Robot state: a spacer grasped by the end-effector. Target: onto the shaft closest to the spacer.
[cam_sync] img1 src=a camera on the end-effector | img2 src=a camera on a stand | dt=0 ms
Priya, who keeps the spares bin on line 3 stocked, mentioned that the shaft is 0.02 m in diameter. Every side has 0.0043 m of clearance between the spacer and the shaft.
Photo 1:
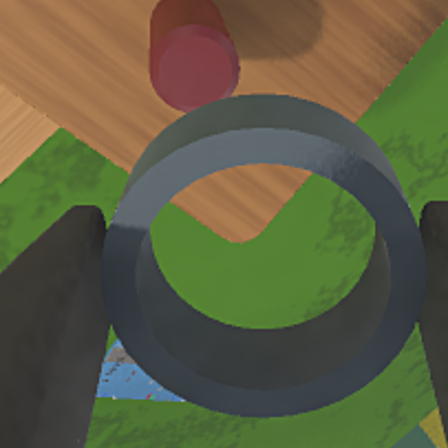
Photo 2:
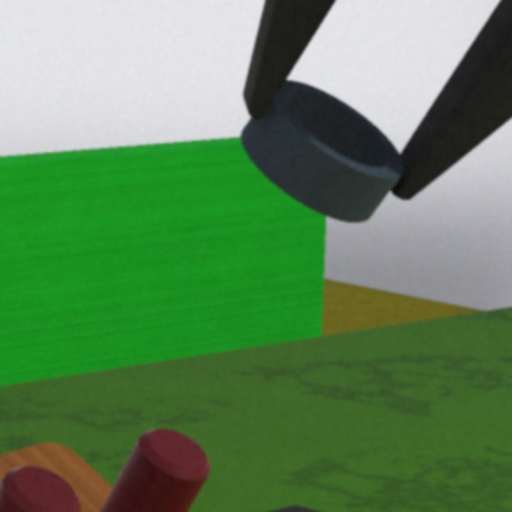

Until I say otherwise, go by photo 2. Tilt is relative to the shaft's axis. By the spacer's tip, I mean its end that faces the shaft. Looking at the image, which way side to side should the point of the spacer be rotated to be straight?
Right
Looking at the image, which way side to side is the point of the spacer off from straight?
Left
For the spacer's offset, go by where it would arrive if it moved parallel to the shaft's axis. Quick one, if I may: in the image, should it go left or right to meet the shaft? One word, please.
right
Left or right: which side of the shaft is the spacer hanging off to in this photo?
left
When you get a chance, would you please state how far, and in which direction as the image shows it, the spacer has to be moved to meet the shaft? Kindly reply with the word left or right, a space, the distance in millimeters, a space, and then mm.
right 5 mm
